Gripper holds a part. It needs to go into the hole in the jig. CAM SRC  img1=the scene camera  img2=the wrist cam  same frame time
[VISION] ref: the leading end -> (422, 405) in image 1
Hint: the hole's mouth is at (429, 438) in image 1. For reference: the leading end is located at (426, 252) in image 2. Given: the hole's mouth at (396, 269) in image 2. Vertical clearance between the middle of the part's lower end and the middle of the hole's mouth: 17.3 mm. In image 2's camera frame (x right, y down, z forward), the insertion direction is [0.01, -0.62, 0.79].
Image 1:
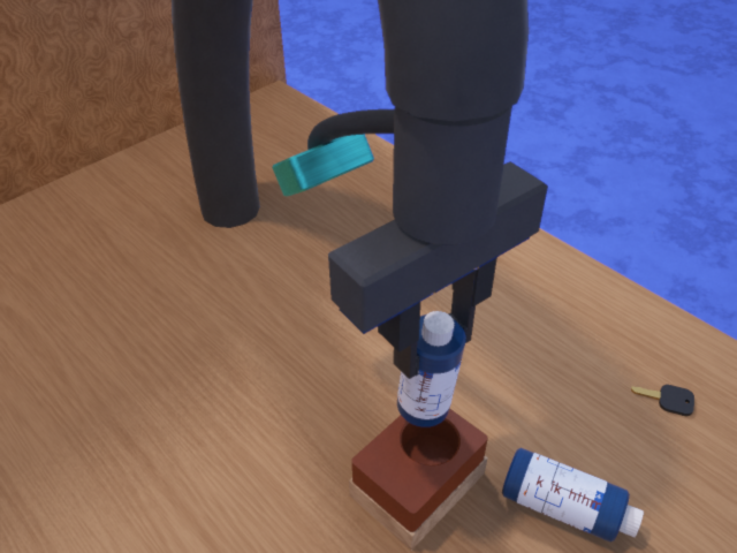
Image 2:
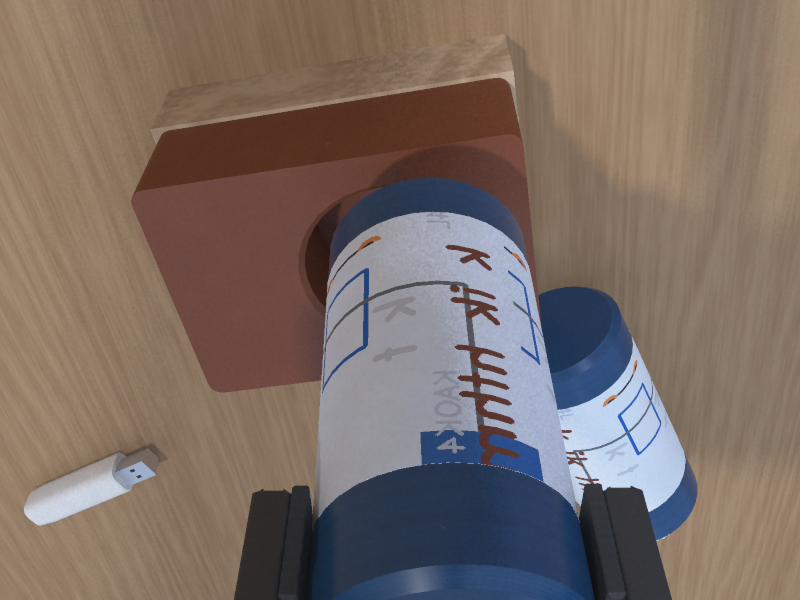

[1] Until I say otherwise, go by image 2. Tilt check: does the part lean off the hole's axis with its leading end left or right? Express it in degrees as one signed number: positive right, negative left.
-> -1
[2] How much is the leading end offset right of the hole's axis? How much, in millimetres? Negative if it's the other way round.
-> +6.5
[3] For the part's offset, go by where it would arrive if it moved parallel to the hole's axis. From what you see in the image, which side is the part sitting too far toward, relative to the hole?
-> The right
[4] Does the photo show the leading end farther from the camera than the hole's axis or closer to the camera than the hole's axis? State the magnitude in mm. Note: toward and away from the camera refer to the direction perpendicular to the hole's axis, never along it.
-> 16.8 mm closer
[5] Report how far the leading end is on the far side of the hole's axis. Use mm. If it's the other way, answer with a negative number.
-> -16.8
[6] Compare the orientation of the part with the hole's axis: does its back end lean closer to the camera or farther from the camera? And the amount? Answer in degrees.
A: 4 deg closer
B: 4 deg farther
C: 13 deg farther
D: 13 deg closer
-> B
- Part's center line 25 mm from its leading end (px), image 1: (426, 386)
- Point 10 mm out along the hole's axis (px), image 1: (430, 431)
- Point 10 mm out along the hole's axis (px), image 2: (396, 296)
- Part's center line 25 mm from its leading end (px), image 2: (432, 340)
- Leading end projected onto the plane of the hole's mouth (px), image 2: (425, 206)
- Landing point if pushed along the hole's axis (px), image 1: (421, 419)
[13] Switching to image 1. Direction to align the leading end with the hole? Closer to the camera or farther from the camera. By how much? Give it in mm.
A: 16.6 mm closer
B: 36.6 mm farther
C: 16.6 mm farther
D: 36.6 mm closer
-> A
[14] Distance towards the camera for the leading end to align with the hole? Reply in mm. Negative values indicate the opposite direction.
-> +16.6
